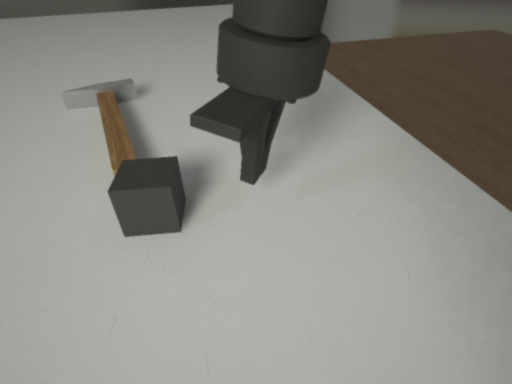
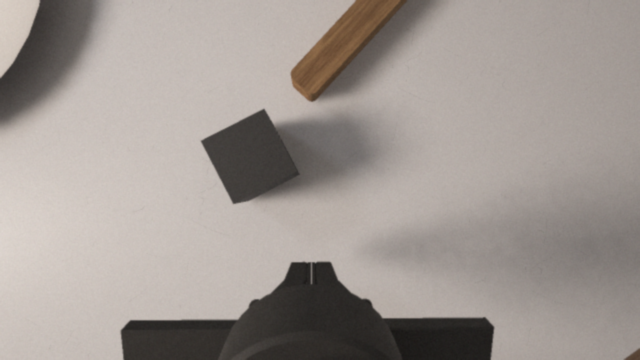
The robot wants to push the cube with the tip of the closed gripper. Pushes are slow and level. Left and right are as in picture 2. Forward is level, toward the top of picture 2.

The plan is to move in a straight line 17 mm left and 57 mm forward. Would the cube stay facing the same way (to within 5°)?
No

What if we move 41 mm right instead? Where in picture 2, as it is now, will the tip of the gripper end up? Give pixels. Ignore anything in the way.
(386, 270)

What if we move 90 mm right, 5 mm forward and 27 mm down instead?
(451, 250)

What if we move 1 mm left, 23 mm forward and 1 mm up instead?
(308, 227)

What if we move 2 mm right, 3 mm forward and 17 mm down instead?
(314, 257)

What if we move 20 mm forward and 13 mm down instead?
(311, 230)
